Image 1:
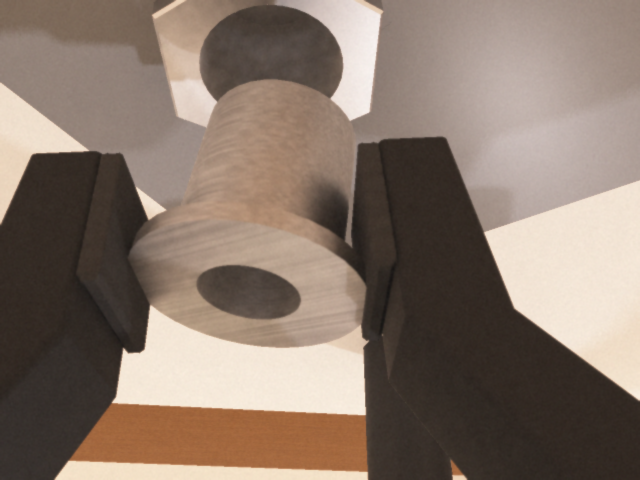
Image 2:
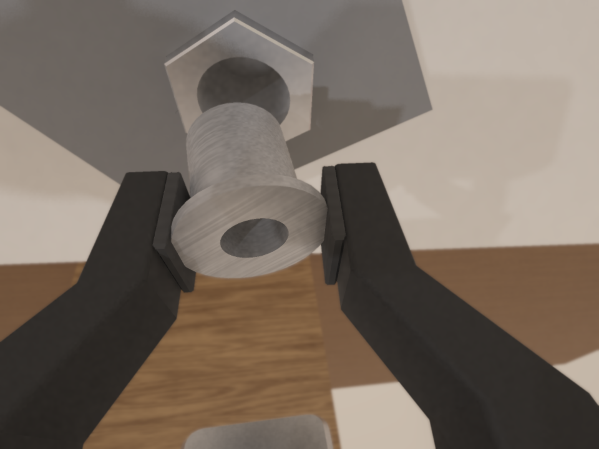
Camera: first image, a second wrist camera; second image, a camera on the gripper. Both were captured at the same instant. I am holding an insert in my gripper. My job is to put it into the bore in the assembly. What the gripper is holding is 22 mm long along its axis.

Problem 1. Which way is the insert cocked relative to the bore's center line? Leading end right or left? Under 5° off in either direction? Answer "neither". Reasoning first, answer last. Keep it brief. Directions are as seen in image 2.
Leading end at [236, 143]
20 mm back along its center line: [253, 229]
If it were straight, that would be at [230, 231]
The difference has a component of 22.6 px right
At about 6.5 px/mm, that's 22.6 / 6.5 = 3.5 mm
Its back end leans asin(3.5 / 20) = 10° that way, so its leading end points left
So: left
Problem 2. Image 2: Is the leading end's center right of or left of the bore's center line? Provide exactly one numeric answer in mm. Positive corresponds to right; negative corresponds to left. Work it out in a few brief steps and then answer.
Leading end at [236, 143], bore at [244, 101]
Gap along the axis ≈ 13.1 mm
Pushed straight in, it lands at [239, 101]
Its miss has a component of 5.4 px left
Scale that way ≈ 4.85 px/mm
Offset = 5.4 / 4.85 = 1.1 mm
So: -1.1
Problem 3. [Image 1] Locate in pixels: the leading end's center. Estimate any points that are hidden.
[282, 139]
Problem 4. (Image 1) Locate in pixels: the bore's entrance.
[272, 69]
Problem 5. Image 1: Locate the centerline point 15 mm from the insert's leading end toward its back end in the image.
[260, 238]
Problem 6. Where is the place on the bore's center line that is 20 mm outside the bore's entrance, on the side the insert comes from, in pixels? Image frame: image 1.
[274, 182]
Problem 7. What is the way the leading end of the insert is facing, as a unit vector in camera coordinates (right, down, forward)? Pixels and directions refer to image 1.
[0.12, -0.81, 0.58]
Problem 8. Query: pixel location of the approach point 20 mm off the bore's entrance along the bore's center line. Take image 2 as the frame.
[240, 170]
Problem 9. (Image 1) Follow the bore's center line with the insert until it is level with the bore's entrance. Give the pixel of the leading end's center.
[280, 69]
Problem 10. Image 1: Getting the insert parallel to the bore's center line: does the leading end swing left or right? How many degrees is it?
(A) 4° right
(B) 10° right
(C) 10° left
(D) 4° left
C
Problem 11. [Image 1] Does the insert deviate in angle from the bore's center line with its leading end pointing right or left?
right
